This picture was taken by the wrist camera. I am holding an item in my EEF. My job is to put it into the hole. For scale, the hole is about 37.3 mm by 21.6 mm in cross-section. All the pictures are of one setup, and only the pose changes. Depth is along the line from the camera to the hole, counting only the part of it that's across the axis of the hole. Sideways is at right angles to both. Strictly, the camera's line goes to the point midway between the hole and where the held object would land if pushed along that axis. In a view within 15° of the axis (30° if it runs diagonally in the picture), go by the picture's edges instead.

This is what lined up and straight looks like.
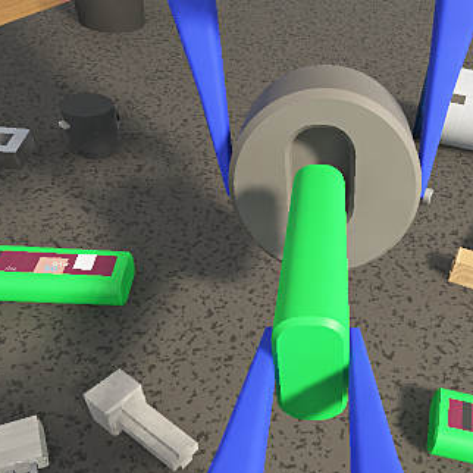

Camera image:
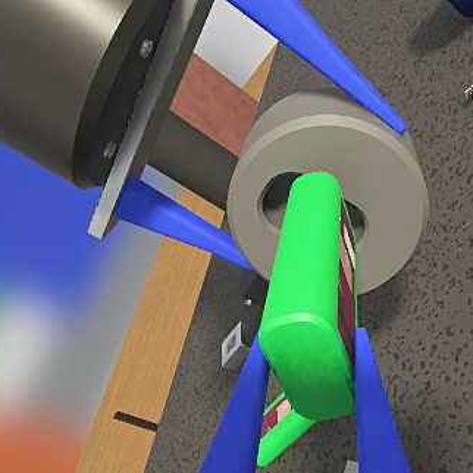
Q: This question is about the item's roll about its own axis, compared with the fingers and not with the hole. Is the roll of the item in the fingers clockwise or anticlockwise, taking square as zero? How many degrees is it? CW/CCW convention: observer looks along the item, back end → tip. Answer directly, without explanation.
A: 17 deg anticlockwise

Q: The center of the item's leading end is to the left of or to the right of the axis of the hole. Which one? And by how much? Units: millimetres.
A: 3 mm right

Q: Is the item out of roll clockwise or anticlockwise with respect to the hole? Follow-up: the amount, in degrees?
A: 40 deg clockwise

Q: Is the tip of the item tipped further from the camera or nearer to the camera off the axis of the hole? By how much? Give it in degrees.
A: 2 deg further

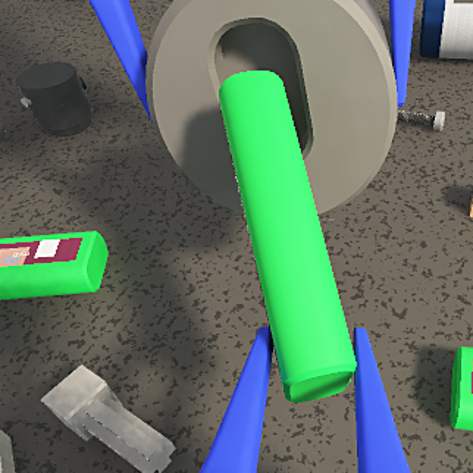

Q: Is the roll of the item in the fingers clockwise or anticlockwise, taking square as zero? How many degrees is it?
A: 4 deg clockwise

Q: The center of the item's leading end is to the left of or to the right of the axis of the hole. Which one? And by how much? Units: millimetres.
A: 2 mm left

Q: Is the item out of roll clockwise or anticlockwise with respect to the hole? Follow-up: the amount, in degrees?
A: 9 deg clockwise

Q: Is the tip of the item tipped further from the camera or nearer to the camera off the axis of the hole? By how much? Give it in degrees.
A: 23 deg nearer

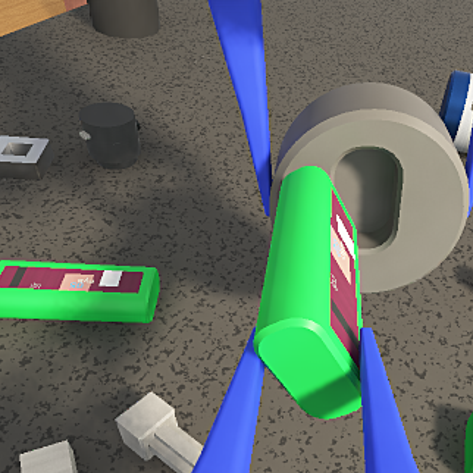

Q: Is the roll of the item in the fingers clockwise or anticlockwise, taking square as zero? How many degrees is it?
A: 27 deg anticlockwise

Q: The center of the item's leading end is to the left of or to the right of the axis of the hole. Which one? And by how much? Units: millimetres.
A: 15 mm left

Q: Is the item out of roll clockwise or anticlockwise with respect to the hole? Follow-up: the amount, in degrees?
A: 27 deg anticlockwise

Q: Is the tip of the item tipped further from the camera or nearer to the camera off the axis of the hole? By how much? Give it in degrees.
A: 0 deg

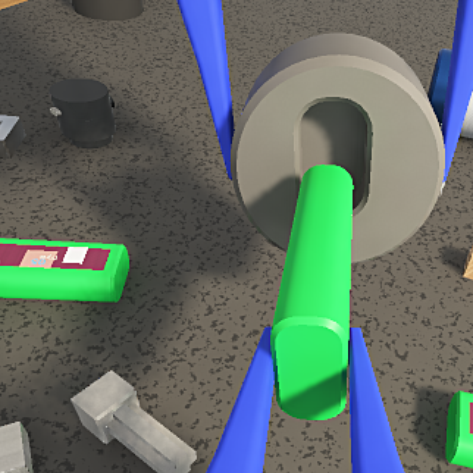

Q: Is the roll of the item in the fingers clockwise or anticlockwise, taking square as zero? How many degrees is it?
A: 0 deg

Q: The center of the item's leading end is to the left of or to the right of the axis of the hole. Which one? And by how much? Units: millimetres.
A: 2 mm left

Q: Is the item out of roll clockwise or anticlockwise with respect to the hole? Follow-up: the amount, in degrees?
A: 0 deg

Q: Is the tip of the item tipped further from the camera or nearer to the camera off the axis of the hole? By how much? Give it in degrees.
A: 0 deg

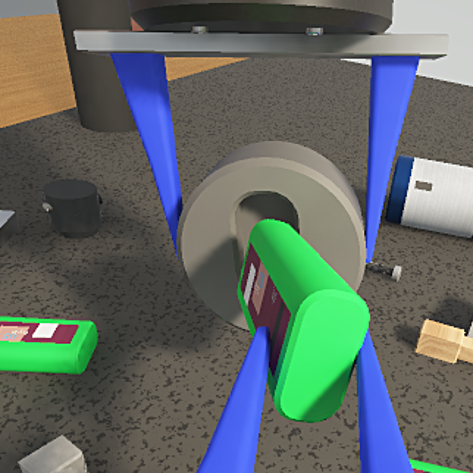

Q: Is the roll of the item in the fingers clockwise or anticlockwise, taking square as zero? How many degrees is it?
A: 17 deg clockwise

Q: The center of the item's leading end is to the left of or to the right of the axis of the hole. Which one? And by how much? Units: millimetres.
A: 2 mm right

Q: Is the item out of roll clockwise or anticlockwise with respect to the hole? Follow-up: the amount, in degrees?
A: 18 deg clockwise

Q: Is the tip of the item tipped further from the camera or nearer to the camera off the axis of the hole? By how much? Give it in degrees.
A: 12 deg further

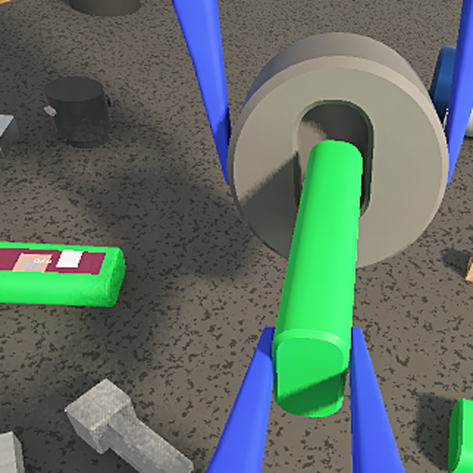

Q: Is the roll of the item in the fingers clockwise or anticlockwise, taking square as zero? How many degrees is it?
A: 4 deg clockwise

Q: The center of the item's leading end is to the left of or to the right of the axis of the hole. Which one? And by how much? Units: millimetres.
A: 0 mm

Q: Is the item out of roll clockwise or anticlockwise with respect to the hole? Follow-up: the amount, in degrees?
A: 4 deg clockwise

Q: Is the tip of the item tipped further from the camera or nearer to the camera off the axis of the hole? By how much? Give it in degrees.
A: 7 deg nearer

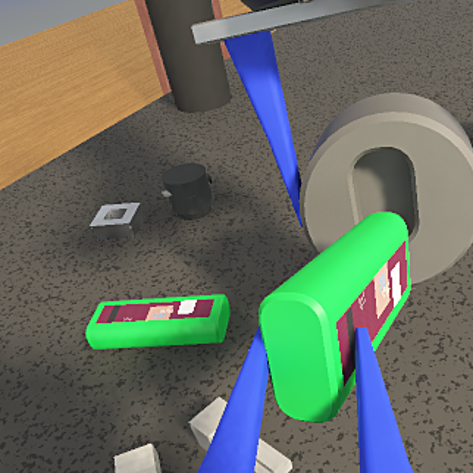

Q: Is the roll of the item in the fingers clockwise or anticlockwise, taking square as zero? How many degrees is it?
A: 8 deg anticlockwise

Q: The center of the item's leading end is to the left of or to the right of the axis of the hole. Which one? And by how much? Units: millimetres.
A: 2 mm right

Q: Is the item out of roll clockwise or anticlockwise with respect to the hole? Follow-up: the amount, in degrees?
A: 1 deg clockwise

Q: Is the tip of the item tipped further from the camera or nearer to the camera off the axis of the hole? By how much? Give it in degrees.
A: 11 deg further
